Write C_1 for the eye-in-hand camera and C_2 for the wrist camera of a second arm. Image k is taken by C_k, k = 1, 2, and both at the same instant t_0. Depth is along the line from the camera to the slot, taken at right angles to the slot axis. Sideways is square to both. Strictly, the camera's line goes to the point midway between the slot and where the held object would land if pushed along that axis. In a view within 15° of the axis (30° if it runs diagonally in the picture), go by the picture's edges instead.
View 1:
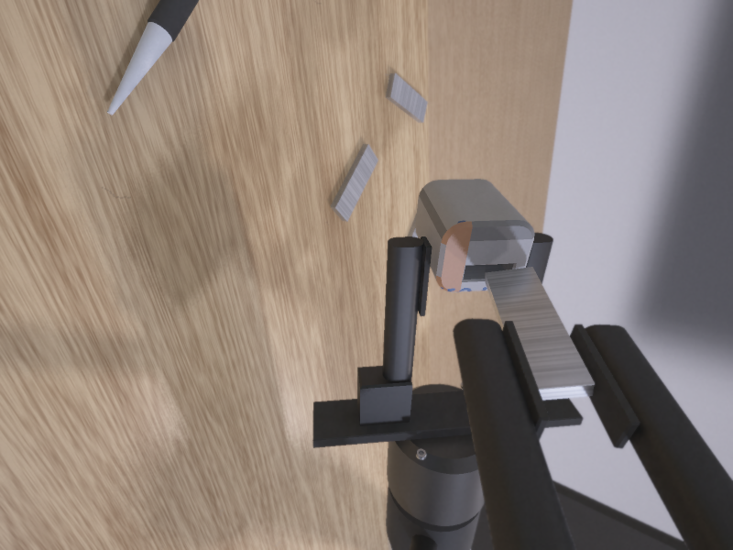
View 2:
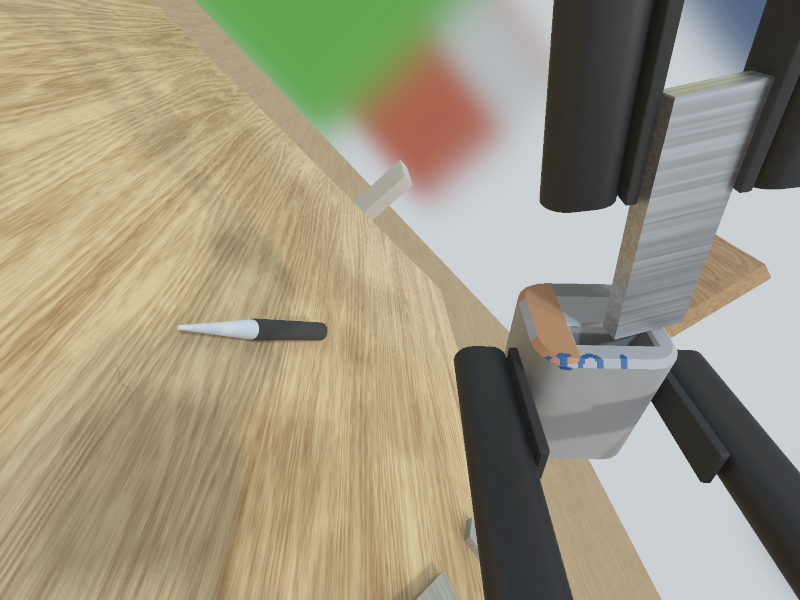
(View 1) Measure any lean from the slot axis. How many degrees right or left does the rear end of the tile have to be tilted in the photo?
7° right.

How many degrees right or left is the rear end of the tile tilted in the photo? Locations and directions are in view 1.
7° left.

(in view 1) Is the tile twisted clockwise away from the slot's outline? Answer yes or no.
No

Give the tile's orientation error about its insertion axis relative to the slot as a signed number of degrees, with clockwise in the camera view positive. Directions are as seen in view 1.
-12°

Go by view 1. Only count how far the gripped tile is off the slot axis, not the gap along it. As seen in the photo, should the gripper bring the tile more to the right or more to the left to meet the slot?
It should bring it more to the left.

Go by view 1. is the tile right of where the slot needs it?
yes

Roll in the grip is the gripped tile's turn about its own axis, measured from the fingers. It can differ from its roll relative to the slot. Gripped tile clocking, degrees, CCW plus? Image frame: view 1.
+12°

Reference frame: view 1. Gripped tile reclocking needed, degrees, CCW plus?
-12°
